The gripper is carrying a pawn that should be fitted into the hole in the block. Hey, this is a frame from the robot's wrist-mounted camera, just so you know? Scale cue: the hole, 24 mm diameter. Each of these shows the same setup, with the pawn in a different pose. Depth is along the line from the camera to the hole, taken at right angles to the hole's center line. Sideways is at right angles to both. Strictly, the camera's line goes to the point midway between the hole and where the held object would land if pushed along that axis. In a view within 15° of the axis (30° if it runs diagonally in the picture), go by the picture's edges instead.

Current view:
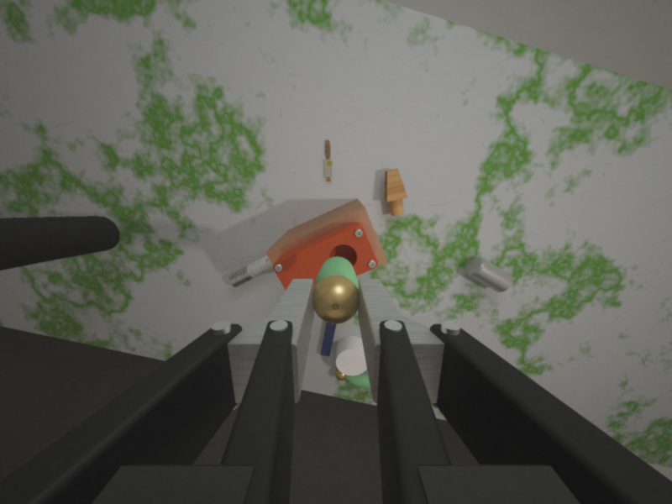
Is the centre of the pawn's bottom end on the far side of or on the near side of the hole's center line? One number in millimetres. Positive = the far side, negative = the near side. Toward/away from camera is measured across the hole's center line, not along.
-3.7
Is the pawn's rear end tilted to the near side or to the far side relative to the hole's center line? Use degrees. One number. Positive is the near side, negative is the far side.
+12
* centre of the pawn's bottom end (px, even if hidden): (337, 273)
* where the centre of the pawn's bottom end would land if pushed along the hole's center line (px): (338, 253)
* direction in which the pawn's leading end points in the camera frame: [0.02, -0.09, 1.00]

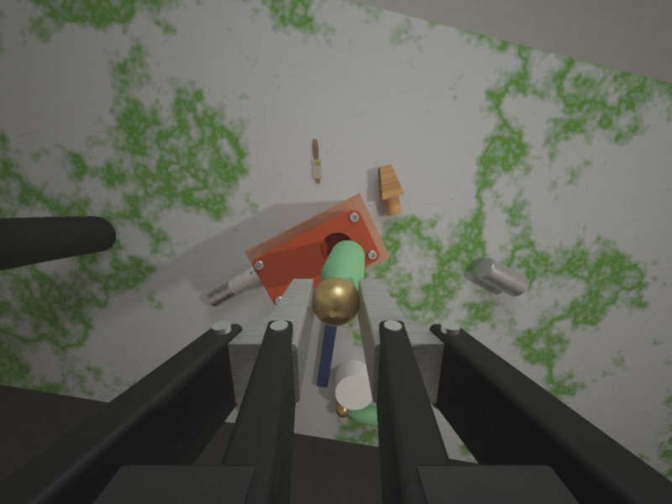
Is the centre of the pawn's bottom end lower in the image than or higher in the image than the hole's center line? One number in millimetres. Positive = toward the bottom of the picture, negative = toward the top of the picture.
+3.4
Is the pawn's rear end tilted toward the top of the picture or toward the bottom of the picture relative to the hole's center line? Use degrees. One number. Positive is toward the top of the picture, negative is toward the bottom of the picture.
-8
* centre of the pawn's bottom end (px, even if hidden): (347, 256)
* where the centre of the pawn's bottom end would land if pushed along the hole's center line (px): (346, 253)
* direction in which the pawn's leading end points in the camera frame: [0.13, -0.29, 0.95]

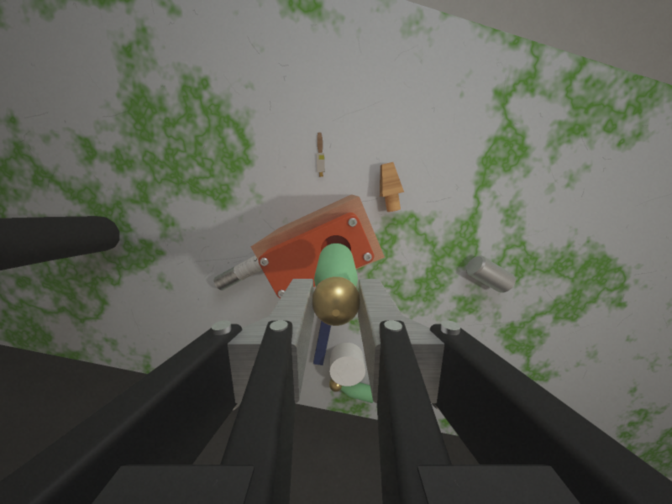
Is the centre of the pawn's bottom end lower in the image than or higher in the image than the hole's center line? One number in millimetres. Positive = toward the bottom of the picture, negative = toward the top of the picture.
0.0
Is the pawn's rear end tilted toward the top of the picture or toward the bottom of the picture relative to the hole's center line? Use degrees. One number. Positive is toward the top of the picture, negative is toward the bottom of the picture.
0
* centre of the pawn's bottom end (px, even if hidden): (336, 259)
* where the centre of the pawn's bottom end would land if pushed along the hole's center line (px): (336, 250)
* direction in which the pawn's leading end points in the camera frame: [0.00, -0.26, 0.97]

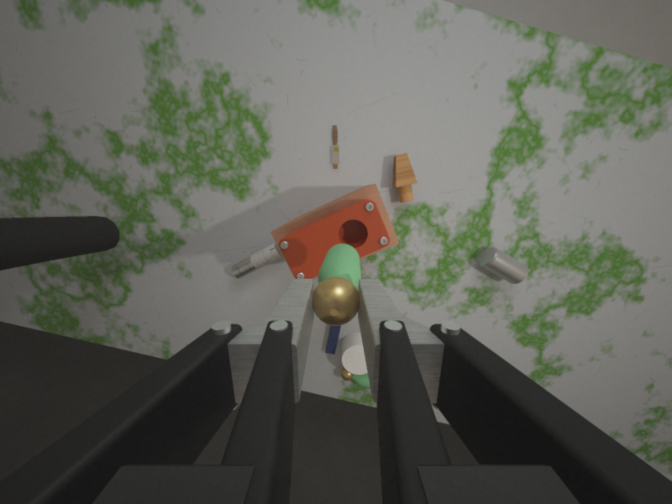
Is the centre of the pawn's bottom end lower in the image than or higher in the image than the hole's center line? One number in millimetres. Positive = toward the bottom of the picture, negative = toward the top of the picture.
+10.9
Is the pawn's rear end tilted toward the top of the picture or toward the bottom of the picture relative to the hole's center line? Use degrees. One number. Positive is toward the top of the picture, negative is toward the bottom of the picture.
0
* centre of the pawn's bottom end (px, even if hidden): (342, 260)
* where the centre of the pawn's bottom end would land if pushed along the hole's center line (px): (342, 247)
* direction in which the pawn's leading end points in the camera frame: [0.07, -0.25, 0.96]

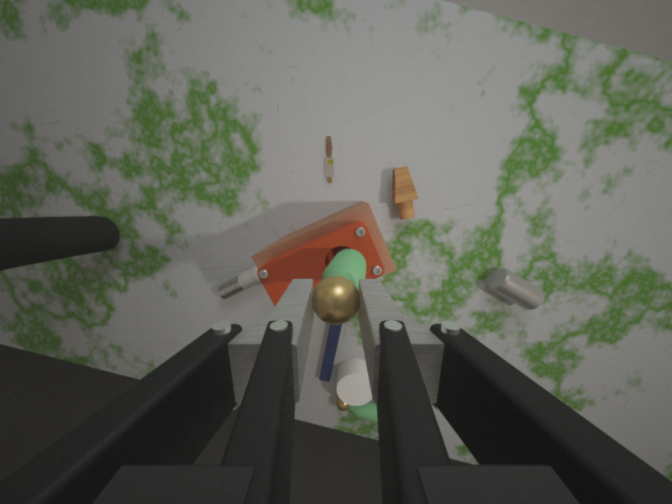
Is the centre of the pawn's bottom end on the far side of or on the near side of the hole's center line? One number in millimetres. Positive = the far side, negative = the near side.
-0.3
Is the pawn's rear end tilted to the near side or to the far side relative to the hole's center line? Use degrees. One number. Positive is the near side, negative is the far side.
+2
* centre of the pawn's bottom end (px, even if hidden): (349, 265)
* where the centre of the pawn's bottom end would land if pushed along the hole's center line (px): (349, 262)
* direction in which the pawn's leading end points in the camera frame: [0.15, -0.19, 0.97]

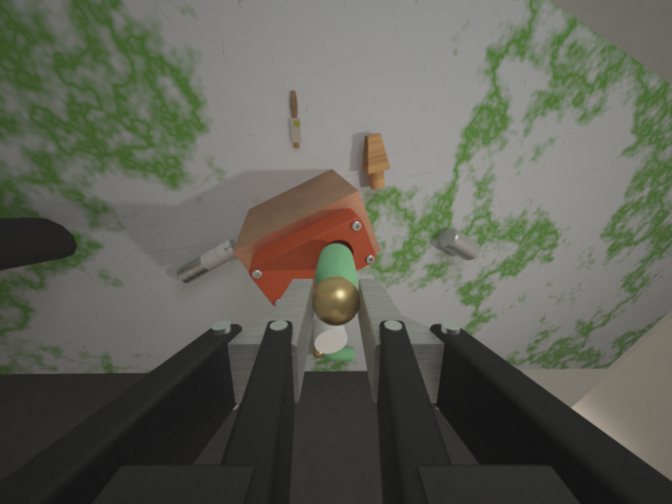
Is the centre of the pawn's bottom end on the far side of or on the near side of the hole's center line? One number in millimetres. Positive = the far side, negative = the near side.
-3.0
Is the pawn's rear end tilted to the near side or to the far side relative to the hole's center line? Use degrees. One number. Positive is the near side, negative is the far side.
+17
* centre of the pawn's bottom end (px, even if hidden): (336, 259)
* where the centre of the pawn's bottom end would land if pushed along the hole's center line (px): (333, 252)
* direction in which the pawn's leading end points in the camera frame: [0.00, -0.26, 0.97]

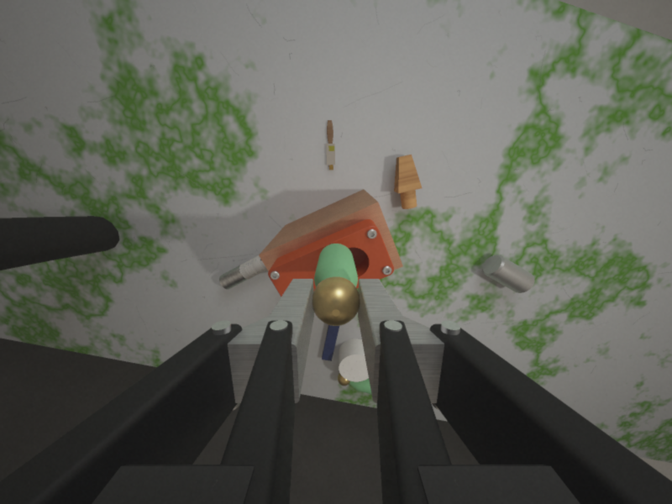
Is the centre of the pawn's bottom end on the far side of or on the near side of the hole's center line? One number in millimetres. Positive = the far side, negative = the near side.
-7.1
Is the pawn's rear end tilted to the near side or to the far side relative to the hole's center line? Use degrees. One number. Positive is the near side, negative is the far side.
+5
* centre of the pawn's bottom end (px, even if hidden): (336, 259)
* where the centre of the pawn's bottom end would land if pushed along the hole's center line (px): (336, 255)
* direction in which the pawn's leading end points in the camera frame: [0.00, -0.26, 0.97]

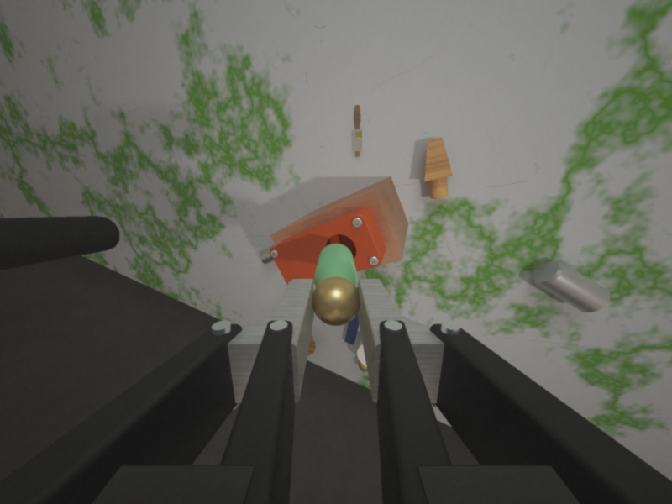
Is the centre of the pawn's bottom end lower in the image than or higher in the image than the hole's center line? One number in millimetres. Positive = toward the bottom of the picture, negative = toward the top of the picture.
+0.5
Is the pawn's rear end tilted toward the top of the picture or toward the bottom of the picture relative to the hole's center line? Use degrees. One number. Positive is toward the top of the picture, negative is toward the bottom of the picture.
+9
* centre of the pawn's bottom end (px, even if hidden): (336, 259)
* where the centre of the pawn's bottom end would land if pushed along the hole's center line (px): (343, 250)
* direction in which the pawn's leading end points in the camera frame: [0.00, -0.26, 0.97]
